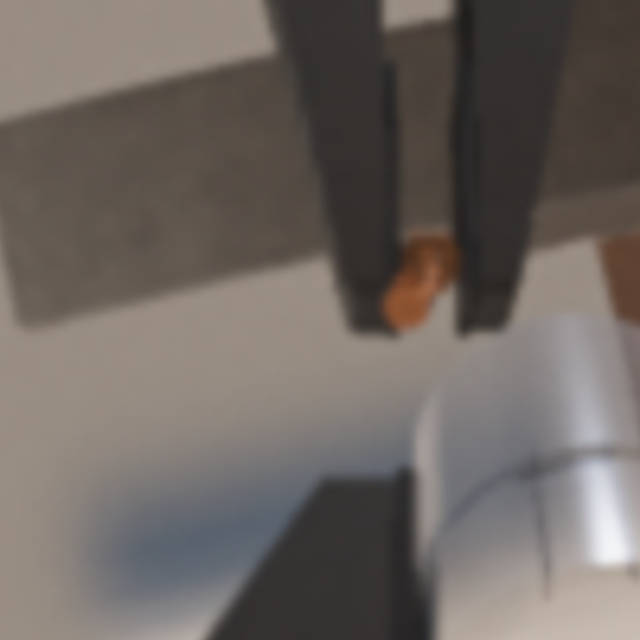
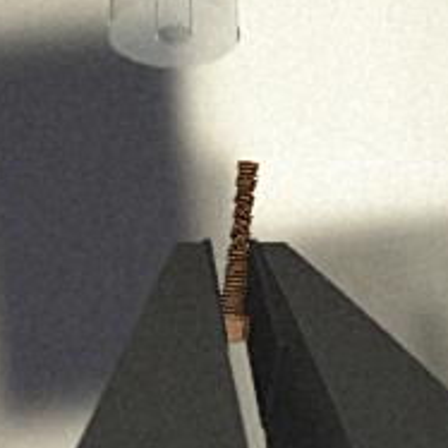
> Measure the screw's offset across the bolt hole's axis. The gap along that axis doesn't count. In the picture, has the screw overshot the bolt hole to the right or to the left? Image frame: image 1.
It has overshot to the left.

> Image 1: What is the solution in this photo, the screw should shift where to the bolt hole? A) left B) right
B

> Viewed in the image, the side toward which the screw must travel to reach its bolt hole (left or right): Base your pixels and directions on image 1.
Right

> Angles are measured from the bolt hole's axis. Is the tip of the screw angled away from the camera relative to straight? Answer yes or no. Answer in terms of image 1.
no

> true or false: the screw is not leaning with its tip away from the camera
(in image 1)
true

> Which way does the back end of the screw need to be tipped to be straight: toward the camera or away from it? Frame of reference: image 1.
The back end needs to be tipped toward the camera.

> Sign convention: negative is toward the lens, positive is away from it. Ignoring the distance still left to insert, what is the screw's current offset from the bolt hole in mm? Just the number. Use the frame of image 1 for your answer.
-1.6

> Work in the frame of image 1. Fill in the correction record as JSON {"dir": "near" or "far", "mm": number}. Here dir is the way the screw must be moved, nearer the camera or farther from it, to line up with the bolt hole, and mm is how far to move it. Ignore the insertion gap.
{"dir": "far", "mm": 1.6}

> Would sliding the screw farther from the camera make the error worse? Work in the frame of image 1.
No

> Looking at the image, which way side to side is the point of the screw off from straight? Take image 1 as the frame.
Left

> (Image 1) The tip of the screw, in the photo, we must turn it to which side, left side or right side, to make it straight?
right

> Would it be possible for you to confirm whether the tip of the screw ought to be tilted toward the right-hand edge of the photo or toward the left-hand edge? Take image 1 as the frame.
It ought to be tilted toward the right-hand edge.
